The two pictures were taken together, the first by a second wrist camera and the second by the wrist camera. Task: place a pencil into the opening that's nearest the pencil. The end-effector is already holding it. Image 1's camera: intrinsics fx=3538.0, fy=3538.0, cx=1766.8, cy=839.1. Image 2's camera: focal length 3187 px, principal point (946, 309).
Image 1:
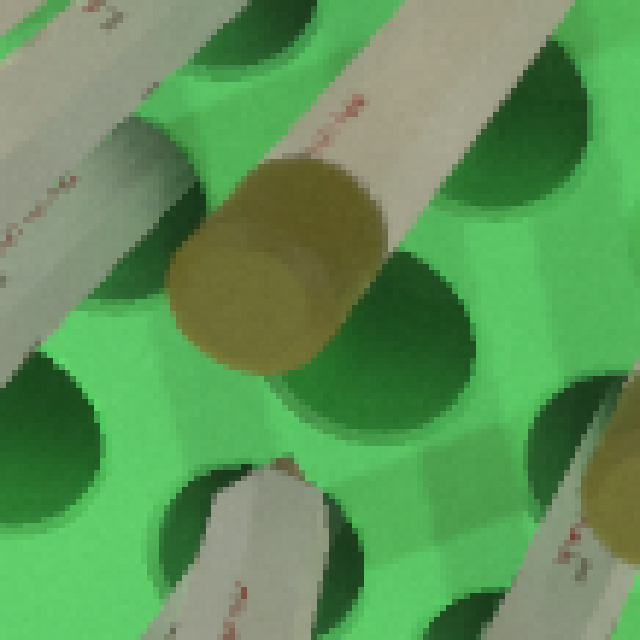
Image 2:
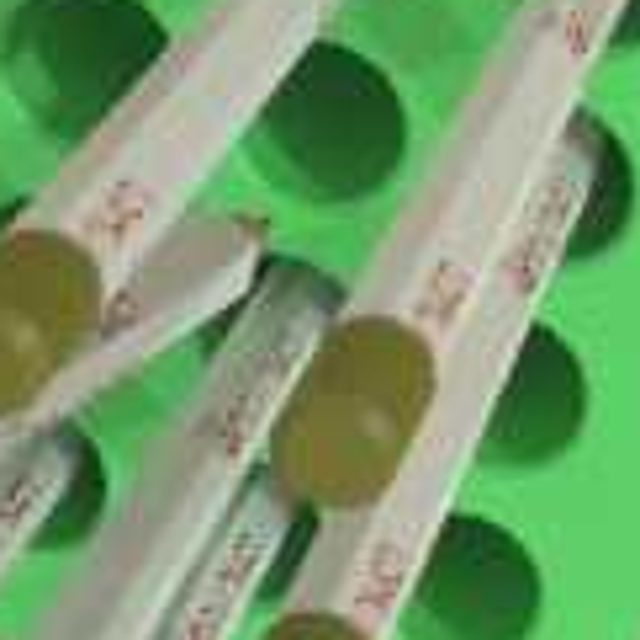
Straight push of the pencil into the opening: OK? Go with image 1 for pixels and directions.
No. Tilt the pencil's back end 10° left, pivoting on its leading end. Then push it straight in.
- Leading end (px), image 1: (287, 459)
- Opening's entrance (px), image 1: (367, 341)
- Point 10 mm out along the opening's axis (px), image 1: (336, 386)
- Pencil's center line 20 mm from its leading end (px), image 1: (263, 556)
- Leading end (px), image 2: (268, 220)
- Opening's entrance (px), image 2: (316, 126)
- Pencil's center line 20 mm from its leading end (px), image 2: (178, 277)
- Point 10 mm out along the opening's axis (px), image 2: (289, 165)
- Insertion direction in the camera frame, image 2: [0.05, -0.38, 0.92]
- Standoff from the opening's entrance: 21.9 mm
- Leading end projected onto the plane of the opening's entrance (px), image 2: (331, 130)
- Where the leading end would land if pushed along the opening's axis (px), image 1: (360, 355)
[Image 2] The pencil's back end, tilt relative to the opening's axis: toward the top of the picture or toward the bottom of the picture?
Up
